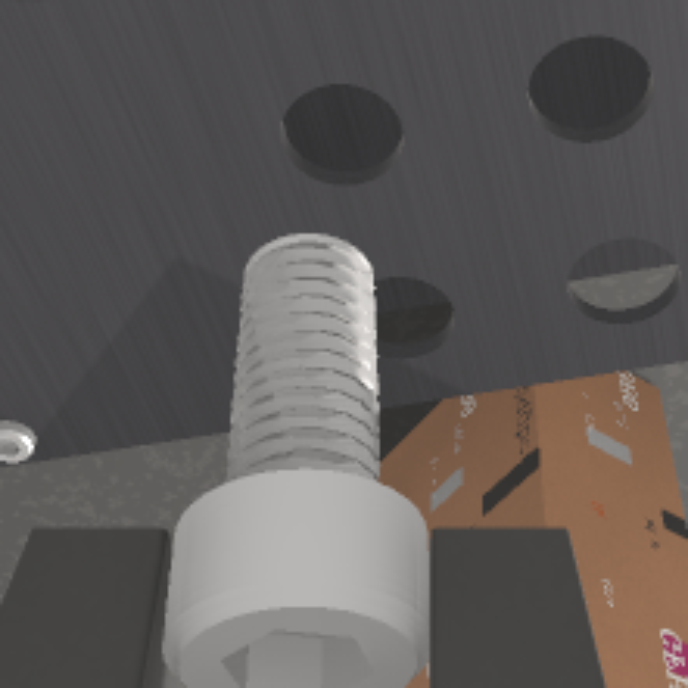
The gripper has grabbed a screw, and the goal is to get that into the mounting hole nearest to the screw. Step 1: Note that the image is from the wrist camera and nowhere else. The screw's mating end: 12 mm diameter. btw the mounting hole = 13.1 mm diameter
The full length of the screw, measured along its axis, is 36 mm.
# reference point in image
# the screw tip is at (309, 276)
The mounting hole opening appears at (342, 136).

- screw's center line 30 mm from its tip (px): (301, 582)
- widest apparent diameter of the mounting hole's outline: 122 px
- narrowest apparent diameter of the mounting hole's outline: 101 px
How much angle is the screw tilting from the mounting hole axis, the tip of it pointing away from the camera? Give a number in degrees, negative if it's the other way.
-6
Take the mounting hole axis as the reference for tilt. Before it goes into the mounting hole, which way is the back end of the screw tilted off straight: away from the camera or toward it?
The back end is tilted 6° away from the camera.
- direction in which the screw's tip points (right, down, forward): [-0.06, -0.67, 0.74]
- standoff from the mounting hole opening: 25.5 mm
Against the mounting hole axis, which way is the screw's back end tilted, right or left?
right
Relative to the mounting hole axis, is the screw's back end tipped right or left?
right
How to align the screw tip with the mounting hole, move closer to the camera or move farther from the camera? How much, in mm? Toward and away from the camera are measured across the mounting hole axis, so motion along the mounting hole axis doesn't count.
farther, 1.7 mm
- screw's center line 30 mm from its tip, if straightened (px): (272, 553)
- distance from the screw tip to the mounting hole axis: 2.3 mm
